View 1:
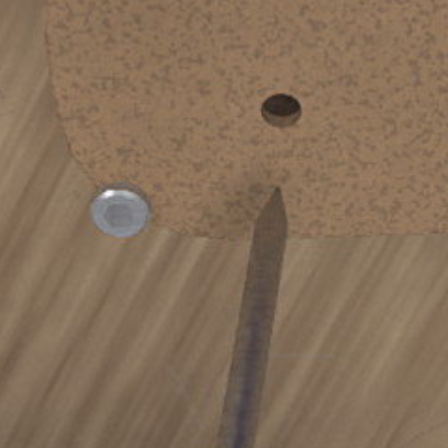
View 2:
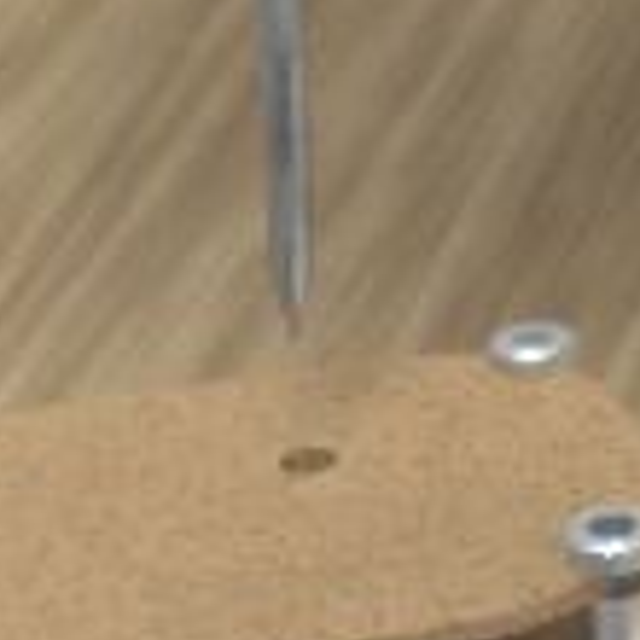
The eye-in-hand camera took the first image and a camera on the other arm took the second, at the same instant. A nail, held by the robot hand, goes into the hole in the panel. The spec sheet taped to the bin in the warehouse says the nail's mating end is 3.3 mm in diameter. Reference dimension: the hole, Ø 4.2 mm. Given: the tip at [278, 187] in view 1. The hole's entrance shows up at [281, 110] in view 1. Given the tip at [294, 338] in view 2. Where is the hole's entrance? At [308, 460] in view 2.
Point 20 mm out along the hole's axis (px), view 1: [273, 232]
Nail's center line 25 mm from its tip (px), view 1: [243, 396]
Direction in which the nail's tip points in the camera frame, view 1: [0.08, -0.65, 0.75]
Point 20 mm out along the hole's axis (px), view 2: [271, 187]
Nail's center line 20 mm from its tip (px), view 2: [283, 50]
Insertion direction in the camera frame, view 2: [0.11, 0.94, 0.31]
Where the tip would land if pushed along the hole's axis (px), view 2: [307, 435]
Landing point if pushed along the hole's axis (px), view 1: [280, 145]
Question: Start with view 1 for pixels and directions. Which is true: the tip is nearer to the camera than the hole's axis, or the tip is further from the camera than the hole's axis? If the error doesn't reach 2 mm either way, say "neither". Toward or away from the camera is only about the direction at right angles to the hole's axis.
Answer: Further
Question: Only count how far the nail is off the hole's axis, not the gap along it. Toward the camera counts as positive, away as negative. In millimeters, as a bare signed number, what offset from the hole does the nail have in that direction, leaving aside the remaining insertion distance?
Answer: -4.3
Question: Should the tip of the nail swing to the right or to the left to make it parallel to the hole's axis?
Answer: Left
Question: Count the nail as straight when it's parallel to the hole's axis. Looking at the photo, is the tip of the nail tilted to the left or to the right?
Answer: To the right.
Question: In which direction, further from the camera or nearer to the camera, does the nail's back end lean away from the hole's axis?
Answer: Further
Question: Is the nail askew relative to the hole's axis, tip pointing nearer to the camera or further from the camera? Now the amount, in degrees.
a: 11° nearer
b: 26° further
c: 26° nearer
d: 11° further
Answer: a
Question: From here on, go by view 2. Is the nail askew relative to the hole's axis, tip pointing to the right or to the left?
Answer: Left
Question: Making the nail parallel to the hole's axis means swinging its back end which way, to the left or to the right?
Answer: Left
